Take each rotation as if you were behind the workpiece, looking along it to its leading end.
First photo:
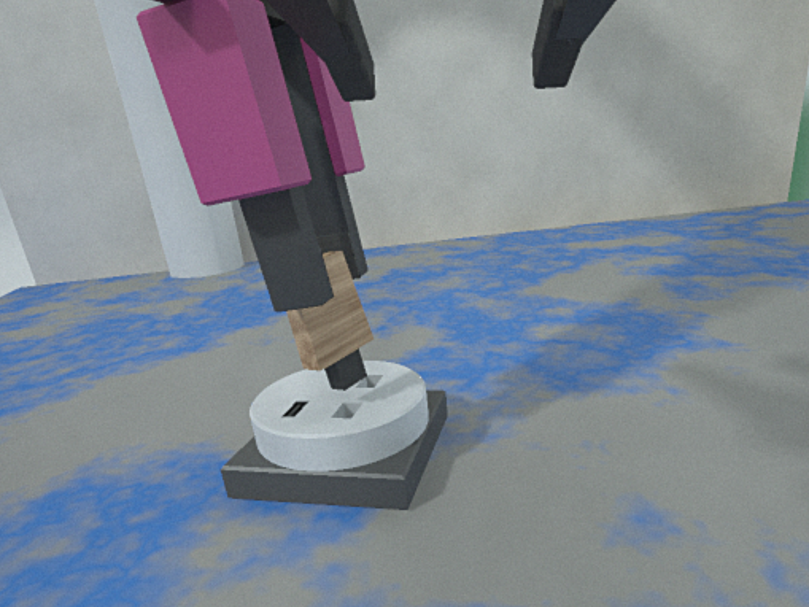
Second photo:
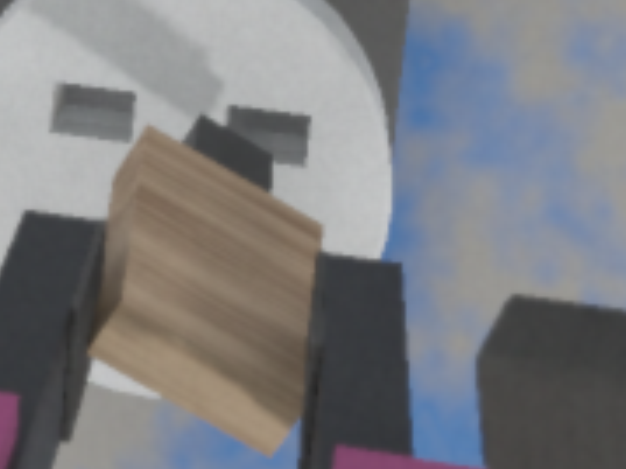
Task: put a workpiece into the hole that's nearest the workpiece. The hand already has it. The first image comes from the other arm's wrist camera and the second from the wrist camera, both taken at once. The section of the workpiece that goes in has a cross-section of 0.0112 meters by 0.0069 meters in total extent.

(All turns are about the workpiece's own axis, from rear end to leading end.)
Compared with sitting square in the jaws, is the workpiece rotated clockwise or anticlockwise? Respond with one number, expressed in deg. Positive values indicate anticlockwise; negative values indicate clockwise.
-26
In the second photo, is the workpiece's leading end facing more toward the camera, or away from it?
Away
